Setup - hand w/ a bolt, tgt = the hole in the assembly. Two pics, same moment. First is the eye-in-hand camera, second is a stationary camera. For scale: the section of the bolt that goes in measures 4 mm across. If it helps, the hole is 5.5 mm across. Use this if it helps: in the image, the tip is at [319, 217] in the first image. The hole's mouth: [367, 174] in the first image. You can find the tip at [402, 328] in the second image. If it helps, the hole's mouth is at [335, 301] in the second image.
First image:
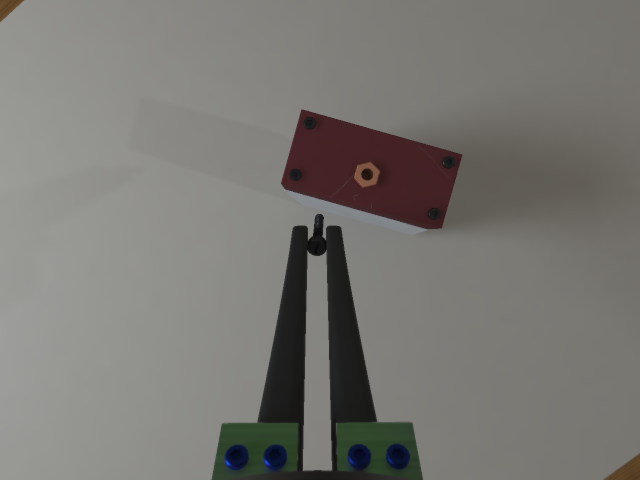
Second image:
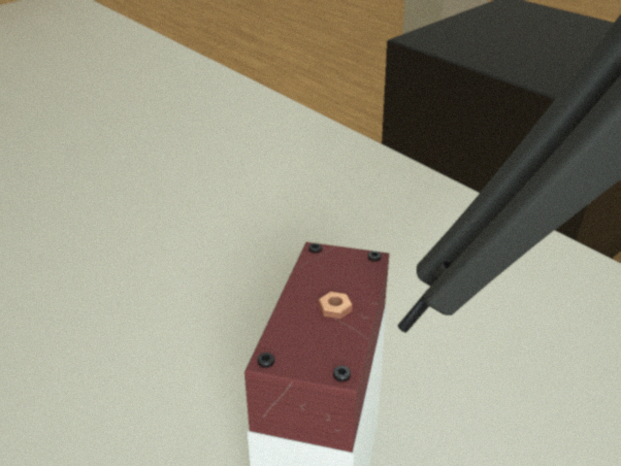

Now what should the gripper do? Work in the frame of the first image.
Tilt the bolt's rear end 2° right and 29° up in the image, pivoting on its tip. Shift the bolt 21.7 mm right and 19.8 mm up in the image. Then slide it straight in.
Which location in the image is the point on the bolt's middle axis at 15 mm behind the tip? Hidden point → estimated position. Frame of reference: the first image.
[318, 233]
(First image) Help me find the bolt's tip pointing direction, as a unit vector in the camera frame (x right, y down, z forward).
[0.04, -0.49, 0.87]
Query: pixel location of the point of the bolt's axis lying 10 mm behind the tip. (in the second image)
[420, 307]
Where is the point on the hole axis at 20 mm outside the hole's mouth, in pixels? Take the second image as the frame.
[336, 254]
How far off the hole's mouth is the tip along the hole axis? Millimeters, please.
6.0 mm
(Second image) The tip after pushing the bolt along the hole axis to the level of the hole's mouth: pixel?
[400, 342]
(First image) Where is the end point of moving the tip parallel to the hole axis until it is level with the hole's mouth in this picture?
[319, 218]
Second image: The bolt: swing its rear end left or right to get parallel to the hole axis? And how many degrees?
29° left
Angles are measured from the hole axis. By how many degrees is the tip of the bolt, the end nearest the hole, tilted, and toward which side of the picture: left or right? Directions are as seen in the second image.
29° to the left
